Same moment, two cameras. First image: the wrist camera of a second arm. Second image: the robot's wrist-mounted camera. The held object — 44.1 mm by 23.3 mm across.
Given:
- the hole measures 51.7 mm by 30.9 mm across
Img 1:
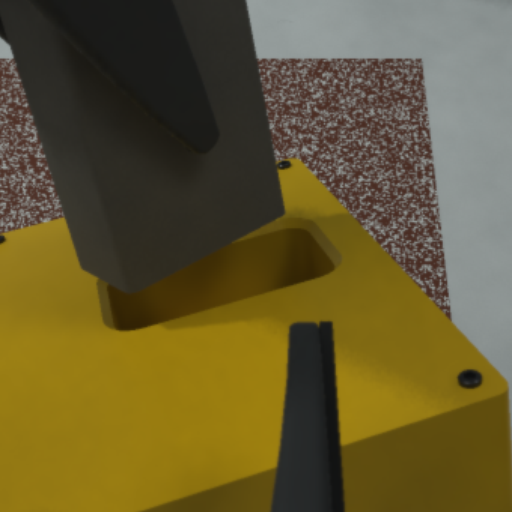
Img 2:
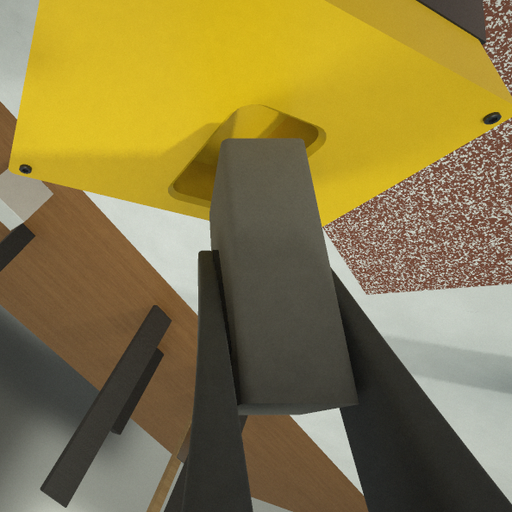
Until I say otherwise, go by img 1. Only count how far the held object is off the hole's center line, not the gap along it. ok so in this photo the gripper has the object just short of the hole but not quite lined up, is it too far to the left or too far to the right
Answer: too far to the left
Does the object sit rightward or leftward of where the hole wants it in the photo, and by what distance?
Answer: Leftward, 5.3 mm
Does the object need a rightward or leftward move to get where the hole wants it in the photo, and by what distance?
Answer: Rightward, 5.3 mm
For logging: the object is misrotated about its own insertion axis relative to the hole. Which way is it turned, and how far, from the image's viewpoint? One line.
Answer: counterclockwise 26 degrees
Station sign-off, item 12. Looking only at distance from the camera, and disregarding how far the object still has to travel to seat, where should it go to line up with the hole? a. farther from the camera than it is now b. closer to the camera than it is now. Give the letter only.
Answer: a
